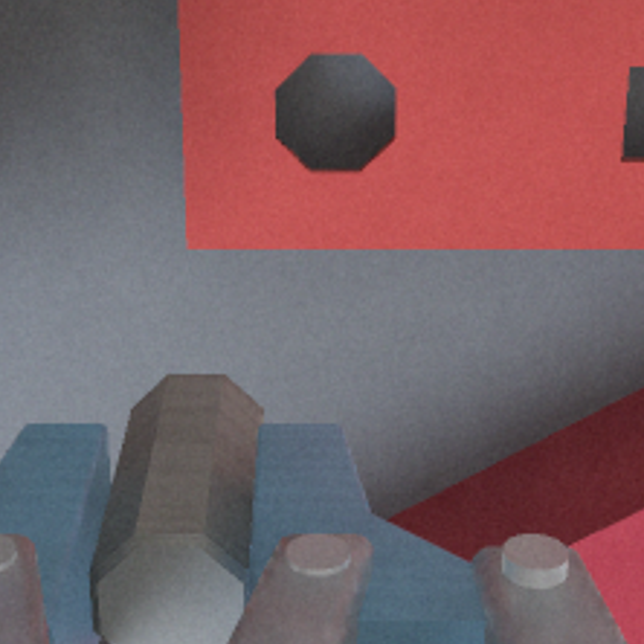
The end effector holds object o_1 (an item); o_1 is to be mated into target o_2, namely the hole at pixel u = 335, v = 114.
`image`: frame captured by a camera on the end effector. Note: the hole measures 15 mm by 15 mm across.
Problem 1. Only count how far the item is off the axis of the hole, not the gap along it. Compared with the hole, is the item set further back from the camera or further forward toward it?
Further back
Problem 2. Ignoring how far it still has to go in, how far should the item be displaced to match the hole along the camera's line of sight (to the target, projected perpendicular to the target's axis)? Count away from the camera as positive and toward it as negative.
-22 mm
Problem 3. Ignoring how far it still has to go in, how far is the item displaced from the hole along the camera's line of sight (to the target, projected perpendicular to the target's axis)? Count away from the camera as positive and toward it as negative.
+22 mm
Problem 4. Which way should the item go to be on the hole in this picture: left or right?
right
